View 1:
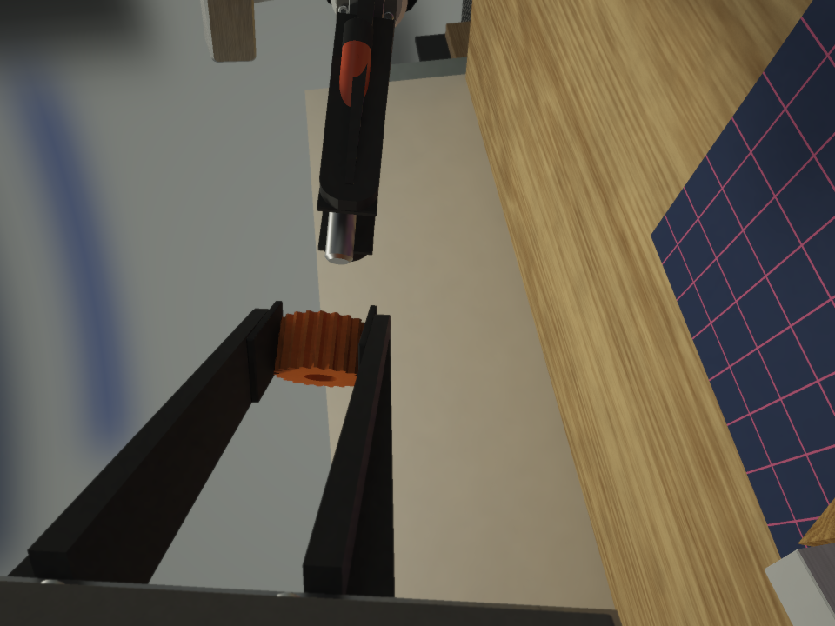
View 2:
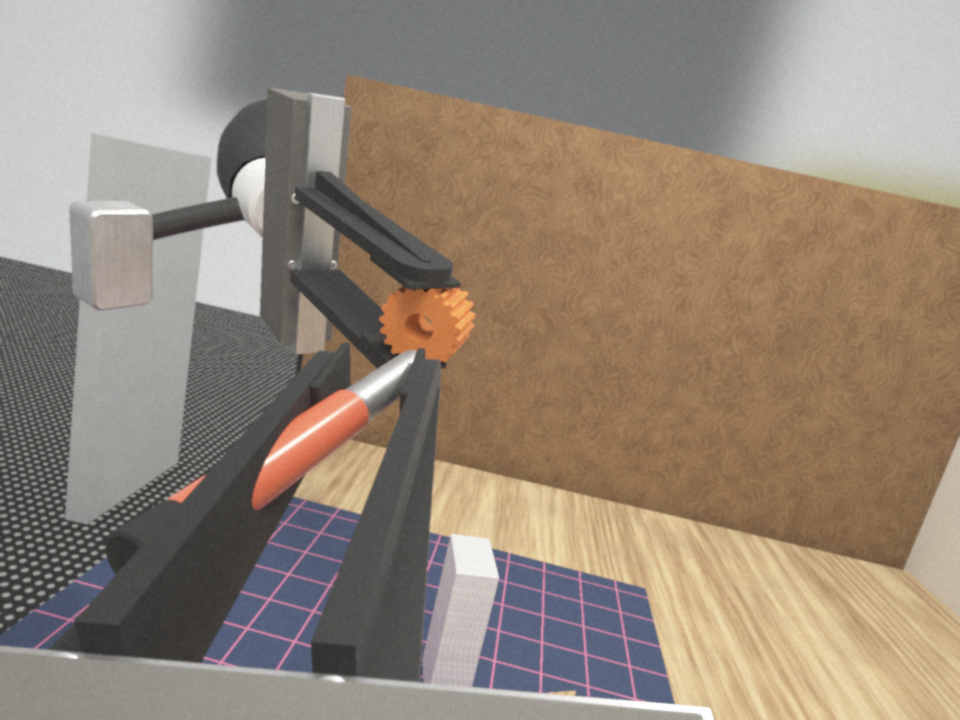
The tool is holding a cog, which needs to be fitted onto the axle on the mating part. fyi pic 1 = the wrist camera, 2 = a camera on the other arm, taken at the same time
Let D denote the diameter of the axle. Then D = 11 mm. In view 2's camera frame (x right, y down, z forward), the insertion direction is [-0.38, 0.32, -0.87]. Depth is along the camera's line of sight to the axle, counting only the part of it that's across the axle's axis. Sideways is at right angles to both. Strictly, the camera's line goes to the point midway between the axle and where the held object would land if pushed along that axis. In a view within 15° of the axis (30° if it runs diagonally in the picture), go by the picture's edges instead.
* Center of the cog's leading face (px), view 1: (326, 325)
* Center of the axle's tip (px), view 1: (338, 261)
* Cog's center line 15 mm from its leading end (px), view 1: (321, 366)
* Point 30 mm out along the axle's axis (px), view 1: (332, 337)
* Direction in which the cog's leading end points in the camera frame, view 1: [0.05, -0.94, 0.33]
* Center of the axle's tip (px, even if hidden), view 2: (415, 364)
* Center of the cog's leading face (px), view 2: (419, 327)
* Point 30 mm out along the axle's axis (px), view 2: (454, 337)
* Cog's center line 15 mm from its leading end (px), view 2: (432, 315)
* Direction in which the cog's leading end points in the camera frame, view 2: [-0.27, 0.36, -0.89]
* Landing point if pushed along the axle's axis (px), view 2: (379, 351)
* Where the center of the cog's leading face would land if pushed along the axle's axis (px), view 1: (333, 250)
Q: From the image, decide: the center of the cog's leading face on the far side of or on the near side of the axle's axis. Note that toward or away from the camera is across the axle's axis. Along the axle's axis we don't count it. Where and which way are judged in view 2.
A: Far side
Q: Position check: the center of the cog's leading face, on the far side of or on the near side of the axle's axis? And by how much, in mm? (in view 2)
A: Far side, 9.2 mm
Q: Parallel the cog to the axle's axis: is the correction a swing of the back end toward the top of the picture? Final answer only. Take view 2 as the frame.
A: No
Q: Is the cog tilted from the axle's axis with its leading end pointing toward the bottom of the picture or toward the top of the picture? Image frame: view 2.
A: Down
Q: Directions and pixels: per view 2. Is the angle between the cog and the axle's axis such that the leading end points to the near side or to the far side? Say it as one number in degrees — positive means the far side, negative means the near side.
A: -5
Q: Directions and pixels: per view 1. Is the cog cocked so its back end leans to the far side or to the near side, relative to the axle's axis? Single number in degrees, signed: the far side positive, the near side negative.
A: -7
